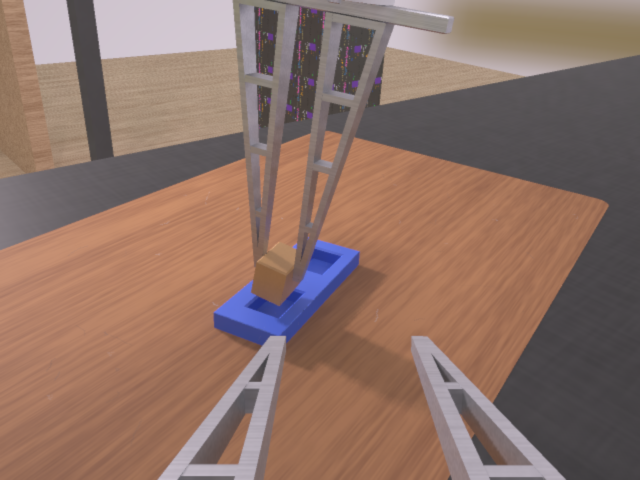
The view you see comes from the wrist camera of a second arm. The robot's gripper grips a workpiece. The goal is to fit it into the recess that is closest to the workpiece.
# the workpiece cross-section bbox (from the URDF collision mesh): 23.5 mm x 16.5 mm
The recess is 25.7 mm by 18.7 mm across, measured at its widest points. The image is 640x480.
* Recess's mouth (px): (275, 299)
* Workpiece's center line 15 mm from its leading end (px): (280, 265)
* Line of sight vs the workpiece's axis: 53 degrees
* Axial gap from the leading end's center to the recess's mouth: 6 mm
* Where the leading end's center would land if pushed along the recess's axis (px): (275, 299)
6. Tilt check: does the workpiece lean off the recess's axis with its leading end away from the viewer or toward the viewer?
Away
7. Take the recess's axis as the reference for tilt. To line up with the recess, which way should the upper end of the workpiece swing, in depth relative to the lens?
Away from the lens
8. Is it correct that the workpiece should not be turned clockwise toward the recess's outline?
No
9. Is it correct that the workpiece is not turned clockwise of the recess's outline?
Yes
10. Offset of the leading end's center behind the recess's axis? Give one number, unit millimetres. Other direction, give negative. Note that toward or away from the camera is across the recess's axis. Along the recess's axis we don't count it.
0
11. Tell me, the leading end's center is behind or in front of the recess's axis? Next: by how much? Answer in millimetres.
0 mm
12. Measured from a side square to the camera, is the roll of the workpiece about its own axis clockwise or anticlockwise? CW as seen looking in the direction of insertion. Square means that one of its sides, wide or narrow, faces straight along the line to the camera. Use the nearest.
Clockwise
